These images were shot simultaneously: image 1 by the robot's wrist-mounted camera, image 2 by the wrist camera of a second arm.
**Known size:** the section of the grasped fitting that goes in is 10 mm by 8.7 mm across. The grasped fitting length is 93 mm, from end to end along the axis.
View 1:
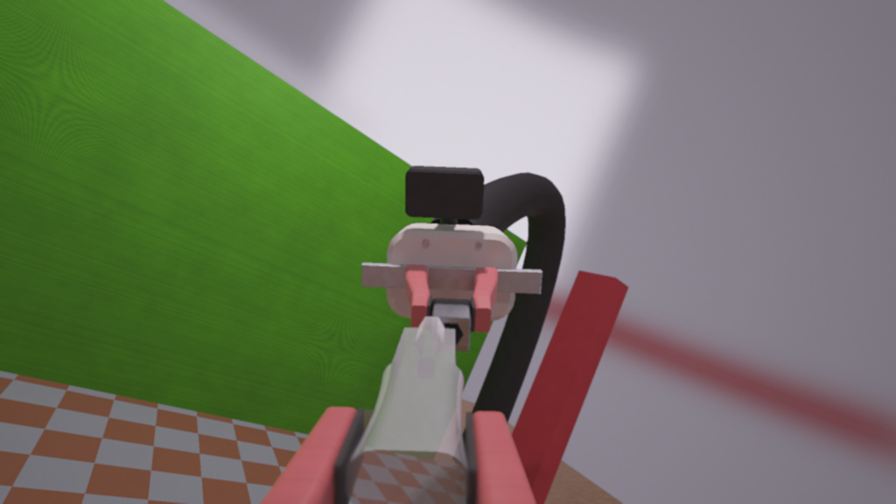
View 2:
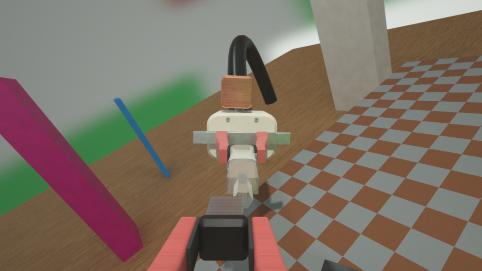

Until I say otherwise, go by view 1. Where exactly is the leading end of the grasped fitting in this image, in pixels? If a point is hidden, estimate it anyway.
(431, 327)
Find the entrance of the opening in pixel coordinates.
(450, 334)
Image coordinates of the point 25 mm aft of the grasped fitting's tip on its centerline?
(428, 349)
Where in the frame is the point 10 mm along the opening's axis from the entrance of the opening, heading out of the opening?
(450, 342)
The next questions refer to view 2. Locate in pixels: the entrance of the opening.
(227, 209)
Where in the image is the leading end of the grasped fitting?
(243, 200)
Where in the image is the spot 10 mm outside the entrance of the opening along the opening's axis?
(228, 200)
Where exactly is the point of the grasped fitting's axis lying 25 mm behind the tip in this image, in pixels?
(242, 180)
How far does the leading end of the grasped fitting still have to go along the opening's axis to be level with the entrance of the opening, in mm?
2.8 mm
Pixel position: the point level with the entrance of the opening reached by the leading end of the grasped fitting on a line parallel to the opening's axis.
(243, 203)
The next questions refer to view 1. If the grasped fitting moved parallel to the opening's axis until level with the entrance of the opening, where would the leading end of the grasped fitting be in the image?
(432, 324)
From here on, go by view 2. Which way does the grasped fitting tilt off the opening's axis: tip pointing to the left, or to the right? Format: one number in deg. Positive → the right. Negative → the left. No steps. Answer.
0.0
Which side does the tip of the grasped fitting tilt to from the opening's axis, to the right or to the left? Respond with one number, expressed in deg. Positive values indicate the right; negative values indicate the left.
0.0
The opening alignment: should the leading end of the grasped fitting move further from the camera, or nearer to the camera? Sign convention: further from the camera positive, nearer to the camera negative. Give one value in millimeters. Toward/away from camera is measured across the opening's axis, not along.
3.9
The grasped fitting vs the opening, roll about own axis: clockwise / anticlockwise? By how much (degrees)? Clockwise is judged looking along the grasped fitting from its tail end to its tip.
0.8 degrees anticlockwise
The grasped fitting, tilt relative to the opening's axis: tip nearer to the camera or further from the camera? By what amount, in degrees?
1.4 degrees further
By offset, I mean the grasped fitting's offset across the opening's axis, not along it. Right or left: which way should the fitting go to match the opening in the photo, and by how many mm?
Left, 7.4 mm
